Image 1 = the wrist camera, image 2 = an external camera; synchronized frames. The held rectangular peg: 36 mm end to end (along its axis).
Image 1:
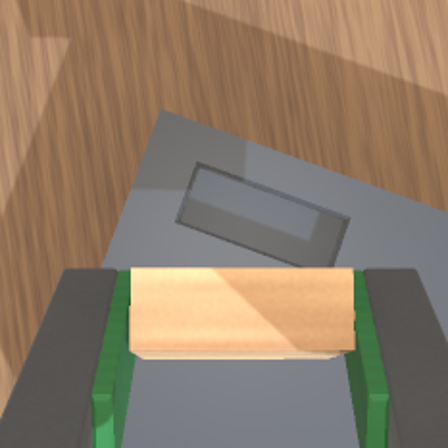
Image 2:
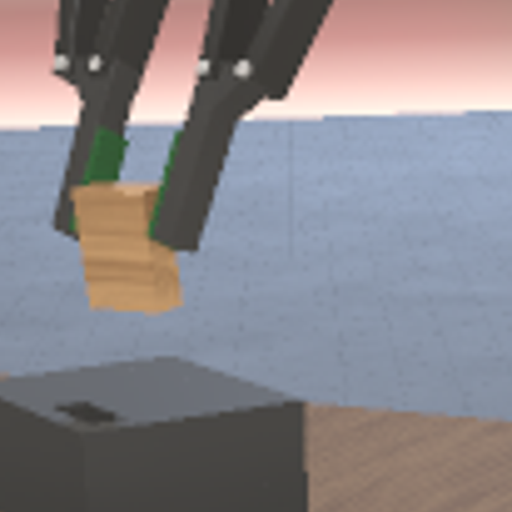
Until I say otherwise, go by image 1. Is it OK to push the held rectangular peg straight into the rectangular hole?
Not yet. Swing the held rectangular peg's top 7° toward the bottom of the picture, pivoting on its leading end. Twist it 20° clockwise, as seen from its top. Move the held rectangular peg 5.1 mm to the right and 17.4 mm toward the top of the picture. Then slide it straight in.
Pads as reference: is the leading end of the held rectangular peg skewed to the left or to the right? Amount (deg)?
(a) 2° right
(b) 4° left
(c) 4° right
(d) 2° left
d
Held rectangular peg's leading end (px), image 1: [235, 325]
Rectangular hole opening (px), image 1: [262, 219]
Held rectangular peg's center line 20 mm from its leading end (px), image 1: [239, 316]
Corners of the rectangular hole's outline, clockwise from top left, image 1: [198, 165], [347, 219], [327, 275], [178, 220]
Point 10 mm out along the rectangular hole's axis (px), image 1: [264, 218]
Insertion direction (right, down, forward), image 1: [-0.01, 0.14, 0.99]
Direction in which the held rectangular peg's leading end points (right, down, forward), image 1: [-0.03, 0.25, 0.97]
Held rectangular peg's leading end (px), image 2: [136, 306]
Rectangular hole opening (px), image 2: [87, 412]
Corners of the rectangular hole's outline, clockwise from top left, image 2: [50, 406], [83, 401], [125, 418], [91, 423]
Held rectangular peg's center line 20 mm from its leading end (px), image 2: [126, 239]
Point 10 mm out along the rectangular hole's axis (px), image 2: [85, 378]
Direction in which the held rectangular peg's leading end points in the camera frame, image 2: [0.13, 0.95, 0.28]
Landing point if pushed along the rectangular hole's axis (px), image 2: [140, 403]
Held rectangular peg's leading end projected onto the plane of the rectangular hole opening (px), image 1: [235, 315]
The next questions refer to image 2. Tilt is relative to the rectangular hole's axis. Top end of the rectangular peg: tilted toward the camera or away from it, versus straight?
Toward
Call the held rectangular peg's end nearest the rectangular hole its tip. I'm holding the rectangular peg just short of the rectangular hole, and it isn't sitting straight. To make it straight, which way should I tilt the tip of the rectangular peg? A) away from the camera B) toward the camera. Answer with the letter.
B
